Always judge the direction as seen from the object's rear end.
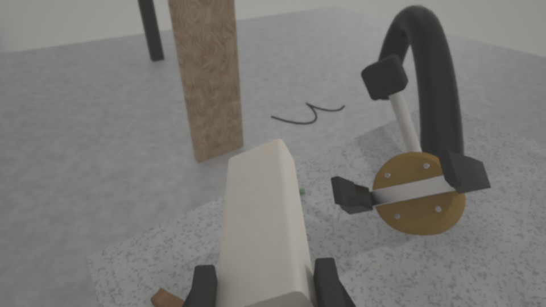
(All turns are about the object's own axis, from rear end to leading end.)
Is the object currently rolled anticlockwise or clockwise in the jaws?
anticlockwise
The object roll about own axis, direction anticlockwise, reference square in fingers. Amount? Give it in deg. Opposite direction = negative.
24
